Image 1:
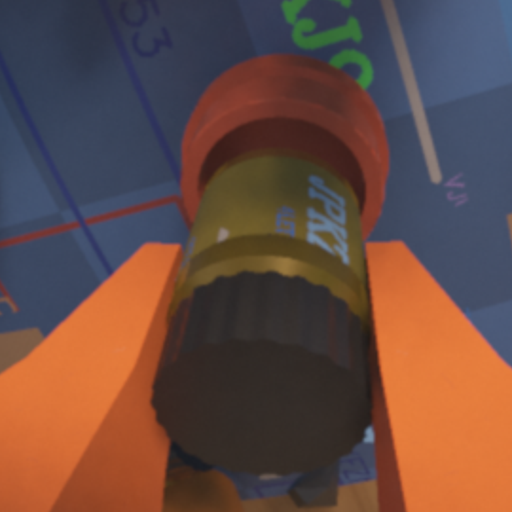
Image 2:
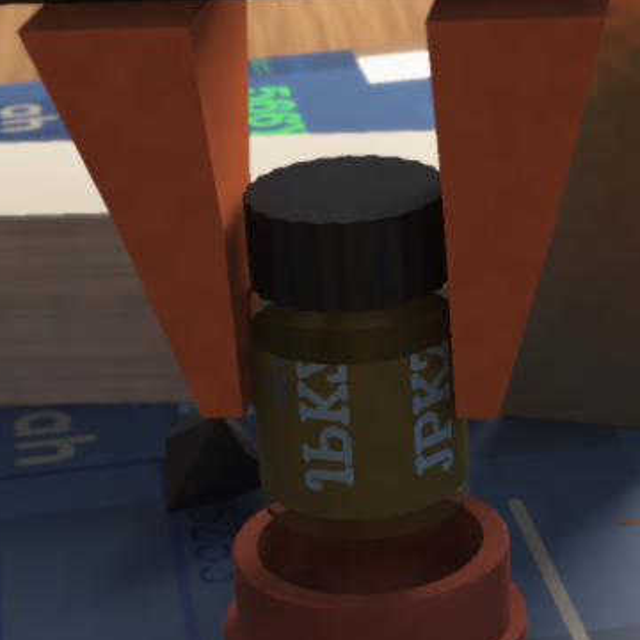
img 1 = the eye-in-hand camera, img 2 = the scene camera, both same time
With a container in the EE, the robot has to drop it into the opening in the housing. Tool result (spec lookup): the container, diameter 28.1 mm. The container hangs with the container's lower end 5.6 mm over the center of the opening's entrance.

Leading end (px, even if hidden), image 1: (279,213)
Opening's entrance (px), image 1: (281,194)
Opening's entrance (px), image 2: (369,539)
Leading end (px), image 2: (366,505)
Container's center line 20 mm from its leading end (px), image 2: (357,370)
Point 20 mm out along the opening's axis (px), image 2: (360,406)
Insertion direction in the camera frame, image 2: [0.07, 0.92, 0.39]
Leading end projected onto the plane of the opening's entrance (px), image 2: (369,541)
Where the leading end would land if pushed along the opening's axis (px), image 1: (281,197)
